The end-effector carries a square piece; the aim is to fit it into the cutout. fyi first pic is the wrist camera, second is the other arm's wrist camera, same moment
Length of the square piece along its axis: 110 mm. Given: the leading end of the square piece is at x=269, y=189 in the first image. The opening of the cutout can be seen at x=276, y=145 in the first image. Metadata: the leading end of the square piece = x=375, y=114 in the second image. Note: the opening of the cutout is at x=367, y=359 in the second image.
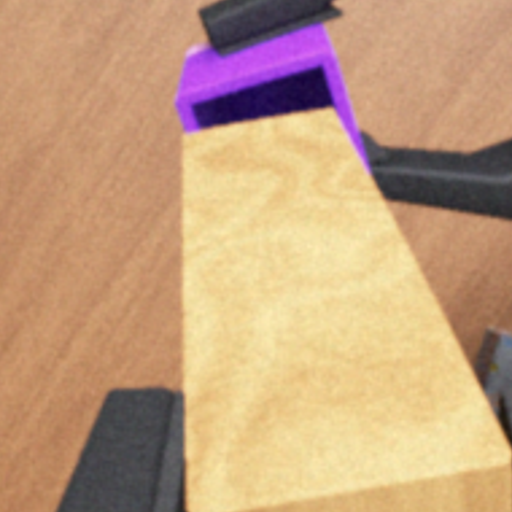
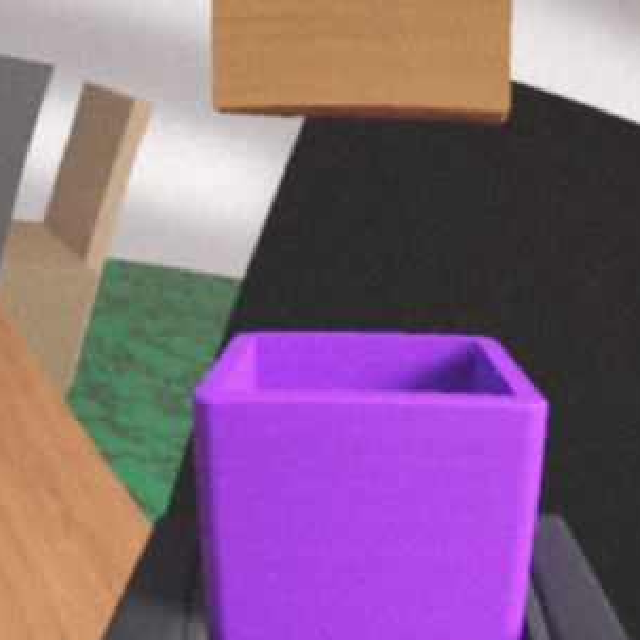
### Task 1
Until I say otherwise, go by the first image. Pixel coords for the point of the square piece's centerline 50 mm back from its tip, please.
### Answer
x=298, y=307
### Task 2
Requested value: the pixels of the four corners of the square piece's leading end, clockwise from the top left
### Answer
x=186, y=135, x=330, y=111, x=348, y=241, x=212, y=265
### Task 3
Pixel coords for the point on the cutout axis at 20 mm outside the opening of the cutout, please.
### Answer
x=279, y=177
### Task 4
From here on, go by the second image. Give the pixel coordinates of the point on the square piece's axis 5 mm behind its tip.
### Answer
x=376, y=68
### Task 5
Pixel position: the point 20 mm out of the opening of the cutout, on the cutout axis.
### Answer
x=370, y=171
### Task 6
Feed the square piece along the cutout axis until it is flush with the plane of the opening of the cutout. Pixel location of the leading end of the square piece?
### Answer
x=372, y=356
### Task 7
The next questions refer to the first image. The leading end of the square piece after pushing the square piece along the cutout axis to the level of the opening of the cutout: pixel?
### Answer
x=266, y=146
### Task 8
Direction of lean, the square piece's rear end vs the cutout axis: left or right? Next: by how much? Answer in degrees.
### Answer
Right, 3 degrees
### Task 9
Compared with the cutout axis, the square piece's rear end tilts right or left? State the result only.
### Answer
Right
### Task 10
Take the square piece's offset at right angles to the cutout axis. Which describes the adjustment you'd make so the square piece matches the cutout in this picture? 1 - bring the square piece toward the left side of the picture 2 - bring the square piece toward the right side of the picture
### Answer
2
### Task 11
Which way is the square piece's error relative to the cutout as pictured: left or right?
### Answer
Left
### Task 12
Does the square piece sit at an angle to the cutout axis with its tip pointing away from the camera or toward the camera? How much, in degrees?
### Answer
Away, 1 degree
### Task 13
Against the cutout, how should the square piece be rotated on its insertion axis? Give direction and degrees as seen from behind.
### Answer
Anticlockwise 8°
